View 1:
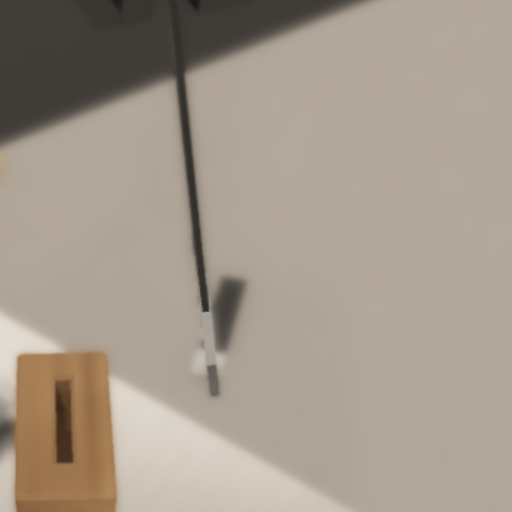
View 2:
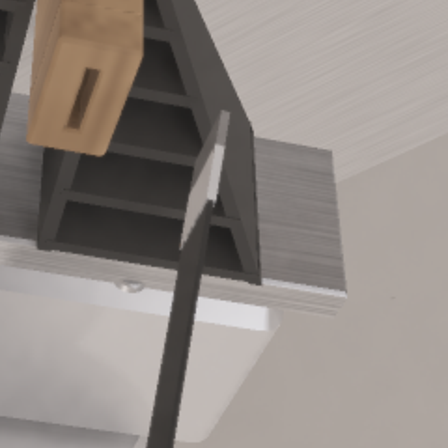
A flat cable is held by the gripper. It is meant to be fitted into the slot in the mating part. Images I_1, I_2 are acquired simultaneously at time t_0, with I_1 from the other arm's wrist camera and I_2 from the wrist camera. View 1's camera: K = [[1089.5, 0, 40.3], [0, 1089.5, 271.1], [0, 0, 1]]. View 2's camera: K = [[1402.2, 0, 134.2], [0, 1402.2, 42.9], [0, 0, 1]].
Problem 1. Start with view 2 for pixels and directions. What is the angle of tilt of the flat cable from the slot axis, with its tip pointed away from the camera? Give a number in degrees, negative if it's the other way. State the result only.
-1

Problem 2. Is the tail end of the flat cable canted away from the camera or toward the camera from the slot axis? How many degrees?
1° away

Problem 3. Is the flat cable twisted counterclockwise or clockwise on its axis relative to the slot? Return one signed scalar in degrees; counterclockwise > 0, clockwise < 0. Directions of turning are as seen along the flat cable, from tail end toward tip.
0

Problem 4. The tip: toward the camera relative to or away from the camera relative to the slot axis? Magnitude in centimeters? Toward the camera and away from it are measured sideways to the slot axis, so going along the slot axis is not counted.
0.05 cm away

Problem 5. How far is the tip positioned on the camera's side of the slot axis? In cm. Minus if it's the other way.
-0.05
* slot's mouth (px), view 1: (63, 418)
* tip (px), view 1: (209, 356)
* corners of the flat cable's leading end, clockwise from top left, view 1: (199, 319), (209, 317), (220, 396), (209, 397)
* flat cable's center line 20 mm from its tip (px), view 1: (189, 167)
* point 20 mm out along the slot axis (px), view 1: (61, 228)
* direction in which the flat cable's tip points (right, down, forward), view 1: [0.18, 0.67, 0.72]
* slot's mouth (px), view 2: (82, 101)
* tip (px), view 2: (212, 137)
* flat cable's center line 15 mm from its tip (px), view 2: (189, 273)
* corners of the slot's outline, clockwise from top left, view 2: (86, 69), (100, 72), (78, 132), (65, 129)
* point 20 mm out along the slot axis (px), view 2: (75, 281)
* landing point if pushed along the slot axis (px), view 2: (210, 105)
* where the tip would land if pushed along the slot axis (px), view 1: (205, 389)
